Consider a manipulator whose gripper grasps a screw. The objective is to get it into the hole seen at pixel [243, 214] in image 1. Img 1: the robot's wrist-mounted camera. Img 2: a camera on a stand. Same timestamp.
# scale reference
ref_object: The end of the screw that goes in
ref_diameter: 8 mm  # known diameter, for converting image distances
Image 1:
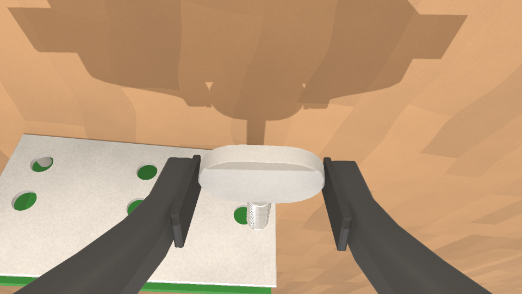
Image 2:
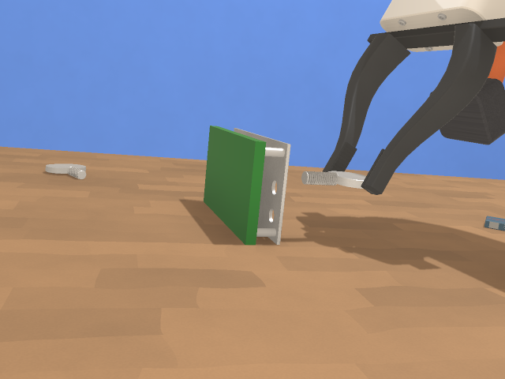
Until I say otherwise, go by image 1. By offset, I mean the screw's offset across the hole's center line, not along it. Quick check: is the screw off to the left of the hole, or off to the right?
It's off to the right.

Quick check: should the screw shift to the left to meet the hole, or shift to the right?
It should shift to the left.

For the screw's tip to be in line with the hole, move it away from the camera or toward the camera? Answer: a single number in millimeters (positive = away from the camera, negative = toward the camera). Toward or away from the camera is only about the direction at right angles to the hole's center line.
6.2

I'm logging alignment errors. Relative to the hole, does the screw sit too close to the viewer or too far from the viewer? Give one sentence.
It sits too close to the viewer.

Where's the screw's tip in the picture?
[257, 219]

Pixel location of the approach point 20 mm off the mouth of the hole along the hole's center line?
[248, 193]

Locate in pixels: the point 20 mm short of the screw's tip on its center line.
[259, 196]

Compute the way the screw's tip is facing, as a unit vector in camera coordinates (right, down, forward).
[-0.04, 0.56, 0.83]

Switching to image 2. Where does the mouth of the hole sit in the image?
[277, 187]

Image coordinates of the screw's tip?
[304, 177]

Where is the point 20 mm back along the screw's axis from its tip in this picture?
[334, 178]

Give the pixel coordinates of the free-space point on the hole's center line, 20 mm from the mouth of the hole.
[309, 189]

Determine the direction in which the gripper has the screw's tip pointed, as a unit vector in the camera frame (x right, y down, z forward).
[-0.92, -0.03, -0.39]

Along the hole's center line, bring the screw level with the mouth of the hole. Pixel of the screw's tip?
[281, 176]

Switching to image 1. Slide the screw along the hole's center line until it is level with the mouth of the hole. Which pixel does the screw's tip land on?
[253, 232]
